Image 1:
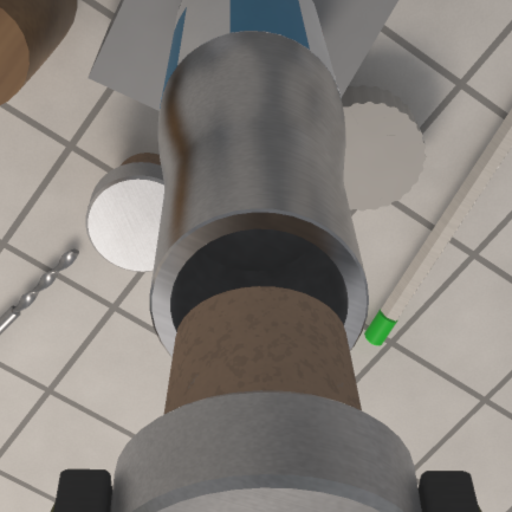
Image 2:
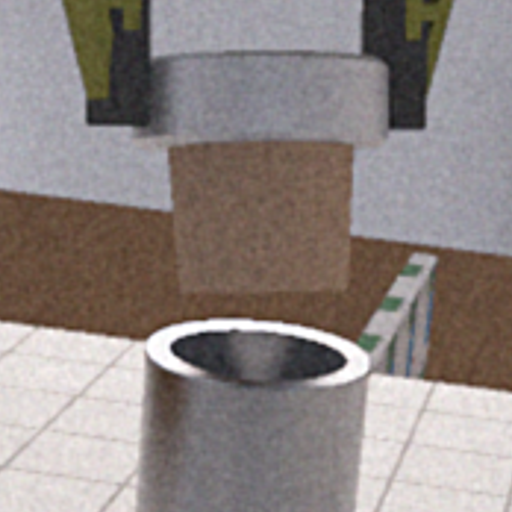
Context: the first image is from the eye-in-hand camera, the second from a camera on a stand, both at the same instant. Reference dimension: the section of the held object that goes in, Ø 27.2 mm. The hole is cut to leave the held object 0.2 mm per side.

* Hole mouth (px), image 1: (259, 306)
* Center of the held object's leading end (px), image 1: (261, 344)
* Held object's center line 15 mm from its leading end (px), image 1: (263, 434)
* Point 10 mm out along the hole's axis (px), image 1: (260, 345)
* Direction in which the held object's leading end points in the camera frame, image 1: [0.00, -0.64, 0.77]
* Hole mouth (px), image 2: (258, 353)
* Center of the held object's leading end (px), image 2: (263, 290)
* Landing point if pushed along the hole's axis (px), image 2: (258, 353)
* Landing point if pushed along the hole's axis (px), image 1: (259, 306)
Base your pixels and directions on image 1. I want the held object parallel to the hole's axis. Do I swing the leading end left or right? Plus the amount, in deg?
1° left
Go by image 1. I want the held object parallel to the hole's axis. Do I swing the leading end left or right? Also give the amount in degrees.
1° left
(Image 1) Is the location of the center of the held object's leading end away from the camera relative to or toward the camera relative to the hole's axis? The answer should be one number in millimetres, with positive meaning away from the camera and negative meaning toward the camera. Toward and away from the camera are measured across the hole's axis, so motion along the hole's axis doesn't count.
0.0
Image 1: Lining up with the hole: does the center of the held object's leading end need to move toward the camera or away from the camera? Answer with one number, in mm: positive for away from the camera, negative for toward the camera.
0.0
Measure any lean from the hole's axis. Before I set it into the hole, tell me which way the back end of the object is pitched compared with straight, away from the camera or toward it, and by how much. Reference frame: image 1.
Away from the camera by 15°
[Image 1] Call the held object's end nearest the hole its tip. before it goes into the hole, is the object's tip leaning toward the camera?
yes
